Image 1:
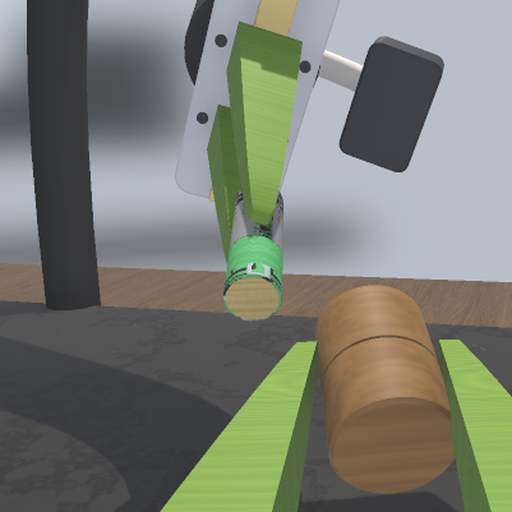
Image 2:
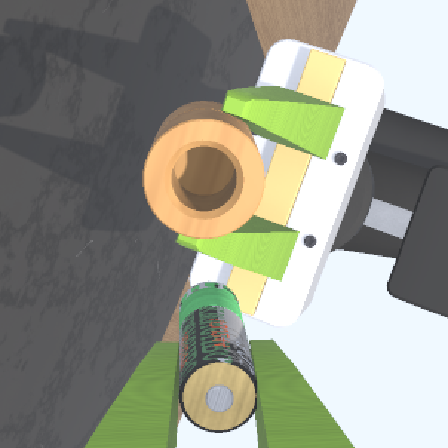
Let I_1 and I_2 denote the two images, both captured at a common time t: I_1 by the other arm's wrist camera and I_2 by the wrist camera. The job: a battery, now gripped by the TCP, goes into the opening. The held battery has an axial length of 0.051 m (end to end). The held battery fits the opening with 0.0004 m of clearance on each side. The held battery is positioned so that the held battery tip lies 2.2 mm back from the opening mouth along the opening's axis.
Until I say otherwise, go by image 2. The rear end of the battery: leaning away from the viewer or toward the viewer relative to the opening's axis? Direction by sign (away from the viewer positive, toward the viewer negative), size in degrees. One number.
-1.9
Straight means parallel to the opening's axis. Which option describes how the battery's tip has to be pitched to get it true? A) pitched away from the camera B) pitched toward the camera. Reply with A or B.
B
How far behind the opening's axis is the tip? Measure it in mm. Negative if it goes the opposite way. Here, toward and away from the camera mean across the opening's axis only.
30.5
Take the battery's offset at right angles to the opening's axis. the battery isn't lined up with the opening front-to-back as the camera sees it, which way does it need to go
forward, toward the camera
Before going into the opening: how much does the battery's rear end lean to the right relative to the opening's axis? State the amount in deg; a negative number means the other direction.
1.8
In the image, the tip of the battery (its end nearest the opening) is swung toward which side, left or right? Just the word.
left
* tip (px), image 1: [252, 298]
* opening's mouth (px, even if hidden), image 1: [369, 330]
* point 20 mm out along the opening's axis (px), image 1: [359, 286]
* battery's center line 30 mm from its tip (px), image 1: [257, 236]
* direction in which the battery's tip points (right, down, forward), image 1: [0.09, 0.56, -0.83]
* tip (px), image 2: [209, 310]
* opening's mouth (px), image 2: [204, 180]
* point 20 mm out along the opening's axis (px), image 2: [203, 198]
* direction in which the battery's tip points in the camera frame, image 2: [-0.04, -0.26, 0.97]
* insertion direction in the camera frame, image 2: [-0.01, -0.29, 0.96]
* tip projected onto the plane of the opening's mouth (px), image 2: [209, 306]
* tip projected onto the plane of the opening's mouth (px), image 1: [252, 304]
